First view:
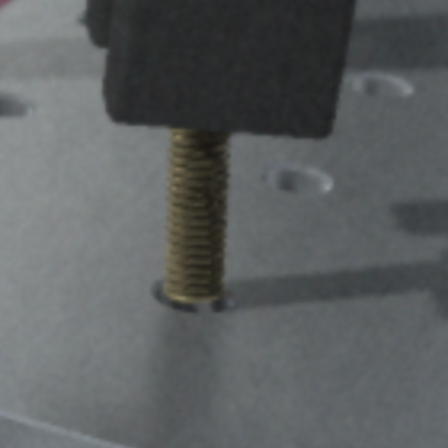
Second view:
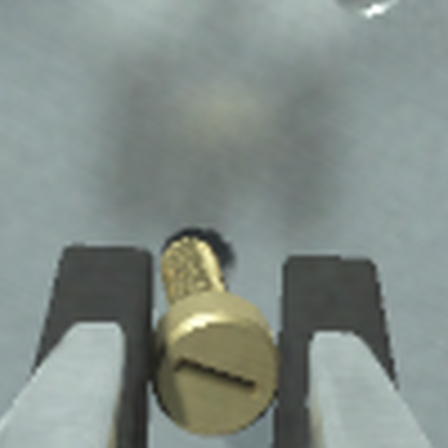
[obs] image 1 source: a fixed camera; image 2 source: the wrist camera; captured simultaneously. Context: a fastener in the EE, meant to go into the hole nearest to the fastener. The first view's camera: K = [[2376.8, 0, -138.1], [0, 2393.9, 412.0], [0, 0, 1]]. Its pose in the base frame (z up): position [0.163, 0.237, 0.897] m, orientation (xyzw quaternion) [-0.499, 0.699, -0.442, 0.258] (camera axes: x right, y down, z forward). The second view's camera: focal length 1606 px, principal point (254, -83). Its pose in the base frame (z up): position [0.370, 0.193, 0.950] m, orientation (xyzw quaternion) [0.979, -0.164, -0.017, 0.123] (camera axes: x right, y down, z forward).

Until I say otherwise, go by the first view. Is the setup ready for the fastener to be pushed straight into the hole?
No. Swing the fastener's rear end 7 degrees right and 6 degrees closer to the camera, pivoting on its tip. Move the fastener 0.9 mm farther from the camera. Then slide it straight in.
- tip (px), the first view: (194, 293)
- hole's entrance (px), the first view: (192, 294)
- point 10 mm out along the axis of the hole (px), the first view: (207, 199)
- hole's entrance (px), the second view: (198, 263)
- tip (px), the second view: (188, 265)
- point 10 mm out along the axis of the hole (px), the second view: (195, 310)
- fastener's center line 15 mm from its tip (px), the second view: (204, 325)
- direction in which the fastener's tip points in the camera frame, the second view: [-0.13, -0.16, 0.98]
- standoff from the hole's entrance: 0.6 mm
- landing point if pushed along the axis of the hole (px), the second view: (189, 263)
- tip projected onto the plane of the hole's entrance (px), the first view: (193, 299)
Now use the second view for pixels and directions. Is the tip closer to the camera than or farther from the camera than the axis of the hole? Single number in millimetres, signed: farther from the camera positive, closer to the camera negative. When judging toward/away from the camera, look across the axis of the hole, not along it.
0.0
